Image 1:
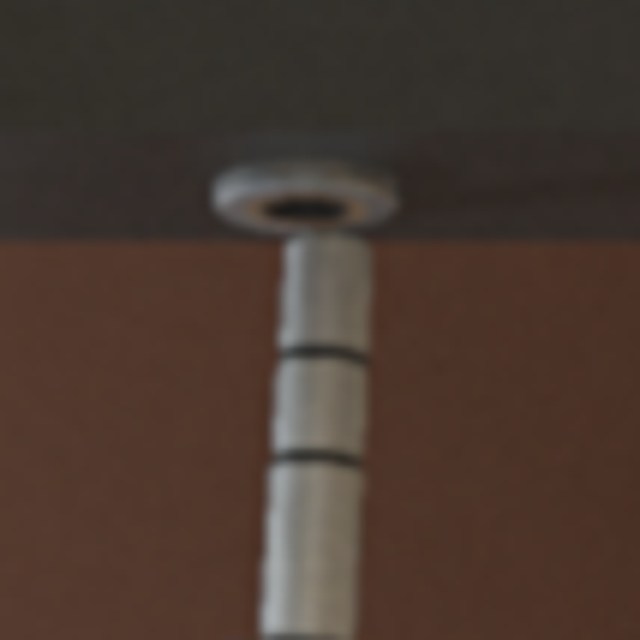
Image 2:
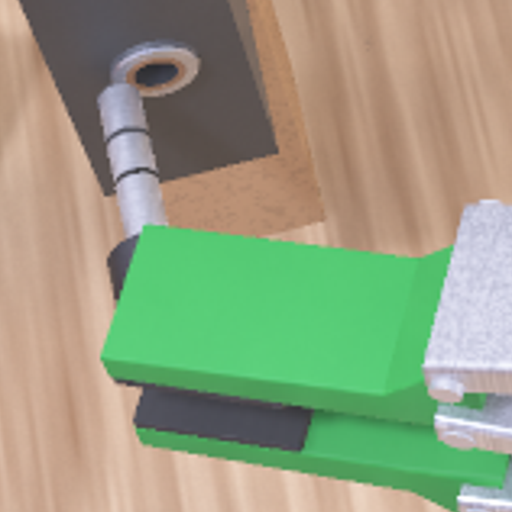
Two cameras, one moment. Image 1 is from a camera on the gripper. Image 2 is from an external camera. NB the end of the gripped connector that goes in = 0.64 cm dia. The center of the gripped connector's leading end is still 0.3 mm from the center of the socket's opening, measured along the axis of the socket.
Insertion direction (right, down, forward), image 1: [0.00, -0.90, 0.43]
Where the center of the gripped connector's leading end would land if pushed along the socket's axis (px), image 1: (330, 233)
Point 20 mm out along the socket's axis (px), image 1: (306, 490)
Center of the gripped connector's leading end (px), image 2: (117, 91)
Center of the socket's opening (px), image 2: (155, 74)
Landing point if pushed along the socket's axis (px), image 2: (117, 90)
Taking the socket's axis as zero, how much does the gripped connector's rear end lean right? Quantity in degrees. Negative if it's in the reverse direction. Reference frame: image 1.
-3.5
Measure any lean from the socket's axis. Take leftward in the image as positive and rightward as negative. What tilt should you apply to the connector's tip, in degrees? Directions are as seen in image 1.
3.5°
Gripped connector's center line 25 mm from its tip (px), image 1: (311, 580)
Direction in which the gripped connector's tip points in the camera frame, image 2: [-0.29, -0.75, 0.59]
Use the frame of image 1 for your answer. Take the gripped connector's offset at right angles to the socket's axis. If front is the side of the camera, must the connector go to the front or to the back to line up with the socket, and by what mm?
To the front, 6.2 mm.
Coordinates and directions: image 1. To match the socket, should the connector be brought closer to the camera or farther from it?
Closer
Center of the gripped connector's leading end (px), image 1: (330, 237)
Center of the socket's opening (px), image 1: (306, 209)
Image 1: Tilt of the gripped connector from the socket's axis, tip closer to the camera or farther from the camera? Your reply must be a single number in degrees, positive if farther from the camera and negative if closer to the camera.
1.5
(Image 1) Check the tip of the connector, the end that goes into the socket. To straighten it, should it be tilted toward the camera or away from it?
Toward the camera
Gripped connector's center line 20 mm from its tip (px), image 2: (140, 199)
